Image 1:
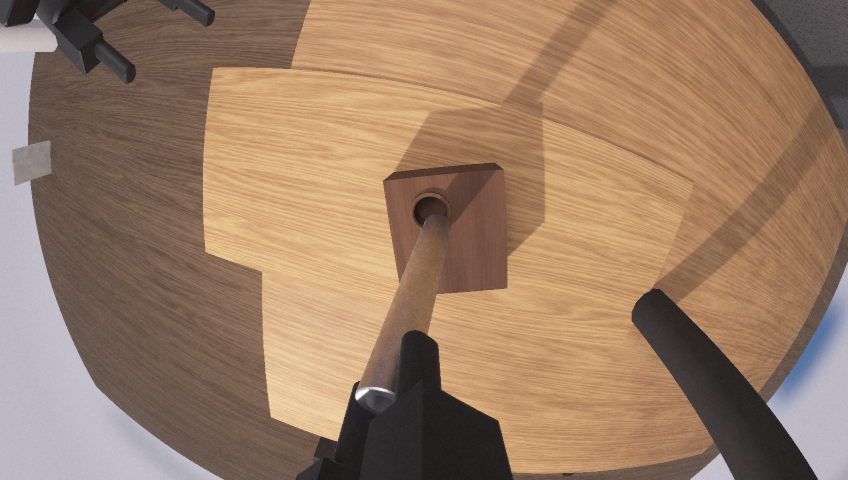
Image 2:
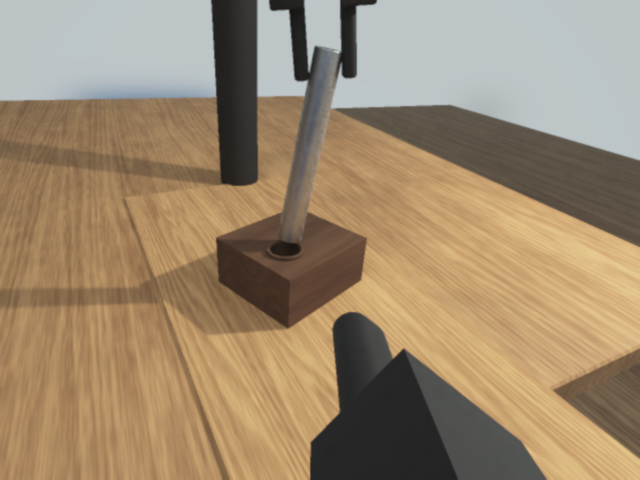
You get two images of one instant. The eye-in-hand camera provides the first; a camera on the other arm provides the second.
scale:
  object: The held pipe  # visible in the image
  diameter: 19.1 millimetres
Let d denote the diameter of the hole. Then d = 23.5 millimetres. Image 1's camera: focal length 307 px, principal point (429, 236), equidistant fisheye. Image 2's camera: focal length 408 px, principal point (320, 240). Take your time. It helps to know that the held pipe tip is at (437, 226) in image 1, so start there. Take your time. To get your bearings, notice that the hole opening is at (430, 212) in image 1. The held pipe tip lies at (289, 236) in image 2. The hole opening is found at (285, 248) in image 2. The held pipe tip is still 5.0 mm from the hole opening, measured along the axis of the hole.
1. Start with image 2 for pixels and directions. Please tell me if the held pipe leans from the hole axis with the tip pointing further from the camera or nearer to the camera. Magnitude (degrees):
0°

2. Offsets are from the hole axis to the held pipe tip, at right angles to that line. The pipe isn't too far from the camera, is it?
Yes, it is.

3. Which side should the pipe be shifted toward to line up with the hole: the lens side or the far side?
the lens side

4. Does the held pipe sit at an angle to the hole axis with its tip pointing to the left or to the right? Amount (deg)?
left, 9°

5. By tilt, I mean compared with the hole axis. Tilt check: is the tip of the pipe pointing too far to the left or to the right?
left

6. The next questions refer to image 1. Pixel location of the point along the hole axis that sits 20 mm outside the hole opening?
(428, 221)

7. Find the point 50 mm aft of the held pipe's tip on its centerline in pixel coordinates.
(425, 264)

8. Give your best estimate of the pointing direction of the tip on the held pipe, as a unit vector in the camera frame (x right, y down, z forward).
[0.15, -0.45, 0.88]

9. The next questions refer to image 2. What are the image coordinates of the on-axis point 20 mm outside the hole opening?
(285, 225)

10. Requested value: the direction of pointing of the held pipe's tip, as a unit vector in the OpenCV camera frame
[-0.22, 0.86, 0.46]

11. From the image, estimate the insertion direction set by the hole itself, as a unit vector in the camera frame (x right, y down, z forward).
[-0.07, 0.87, 0.48]

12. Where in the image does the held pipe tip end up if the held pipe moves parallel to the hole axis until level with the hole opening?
(289, 242)

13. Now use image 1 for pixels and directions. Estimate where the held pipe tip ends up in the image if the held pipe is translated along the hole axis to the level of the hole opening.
(437, 224)

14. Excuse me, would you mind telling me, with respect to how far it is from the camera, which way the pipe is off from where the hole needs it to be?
Too far from the camera

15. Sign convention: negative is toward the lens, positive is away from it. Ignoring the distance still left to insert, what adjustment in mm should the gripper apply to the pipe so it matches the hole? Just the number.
-7.5
